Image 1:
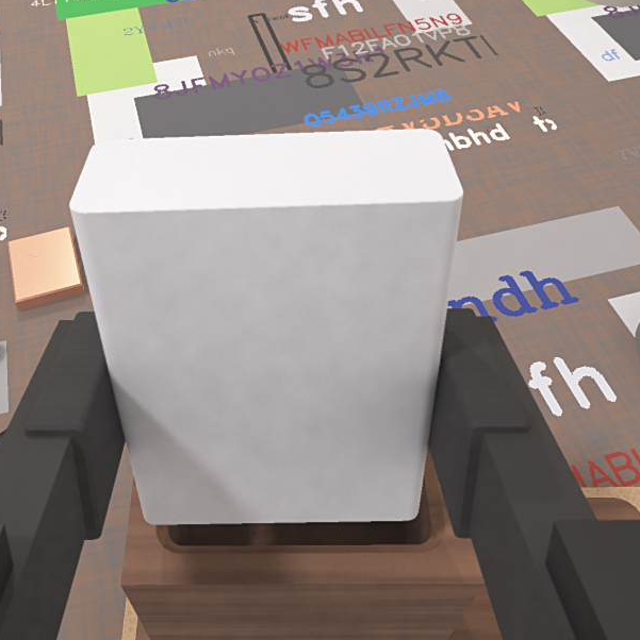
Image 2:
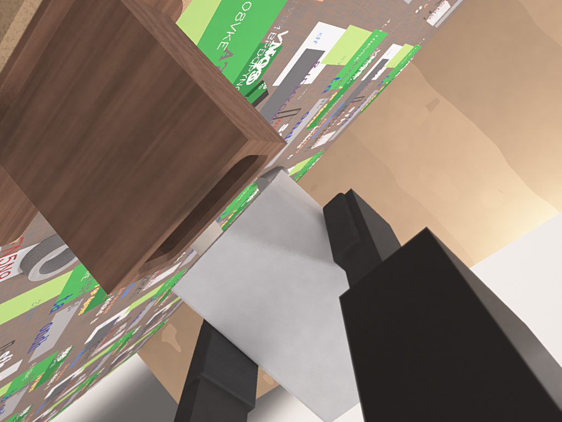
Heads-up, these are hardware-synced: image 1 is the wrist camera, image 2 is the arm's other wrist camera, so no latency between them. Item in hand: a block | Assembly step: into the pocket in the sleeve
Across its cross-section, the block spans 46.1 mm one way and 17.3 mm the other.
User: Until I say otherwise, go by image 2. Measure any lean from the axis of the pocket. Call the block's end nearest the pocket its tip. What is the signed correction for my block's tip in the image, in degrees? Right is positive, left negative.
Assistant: 6.6°

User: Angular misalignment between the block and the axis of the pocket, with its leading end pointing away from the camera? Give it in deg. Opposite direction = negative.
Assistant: -10.3

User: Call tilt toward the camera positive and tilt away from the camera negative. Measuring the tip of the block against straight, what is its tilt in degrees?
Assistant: +10.3°

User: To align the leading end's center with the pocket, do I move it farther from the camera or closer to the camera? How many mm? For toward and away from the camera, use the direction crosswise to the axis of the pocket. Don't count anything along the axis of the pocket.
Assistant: 2.8 mm farther

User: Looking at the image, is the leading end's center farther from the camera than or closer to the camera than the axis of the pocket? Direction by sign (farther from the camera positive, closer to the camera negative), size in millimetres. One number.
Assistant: -2.8
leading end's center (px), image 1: (279, 478)
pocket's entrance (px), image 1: (298, 489)
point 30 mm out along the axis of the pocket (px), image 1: (301, 410)
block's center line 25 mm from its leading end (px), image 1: (274, 379)
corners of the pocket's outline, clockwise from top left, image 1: (173, 442), (420, 440), (436, 540), (165, 542)
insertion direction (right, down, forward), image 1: [0.03, 0.67, 0.75]
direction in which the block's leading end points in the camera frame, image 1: [0.05, 0.81, 0.59]
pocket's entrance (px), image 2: (202, 215)
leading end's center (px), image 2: (225, 229)
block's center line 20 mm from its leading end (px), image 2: (275, 274)
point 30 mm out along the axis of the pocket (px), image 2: (268, 290)
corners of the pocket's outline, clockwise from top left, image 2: (241, 160), (265, 159), (173, 256), (137, 272)
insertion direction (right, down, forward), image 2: [-0.67, -0.74, 0.10]
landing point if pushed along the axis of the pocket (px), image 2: (207, 208)
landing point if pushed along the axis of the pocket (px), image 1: (279, 496)

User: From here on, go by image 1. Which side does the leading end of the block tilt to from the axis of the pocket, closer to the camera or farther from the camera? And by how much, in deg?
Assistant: 12.1 degrees closer

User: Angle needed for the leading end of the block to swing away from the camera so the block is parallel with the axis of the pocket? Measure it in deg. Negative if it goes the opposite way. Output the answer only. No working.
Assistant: 12.1

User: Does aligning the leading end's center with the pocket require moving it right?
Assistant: yes

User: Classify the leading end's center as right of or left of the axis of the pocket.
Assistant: left
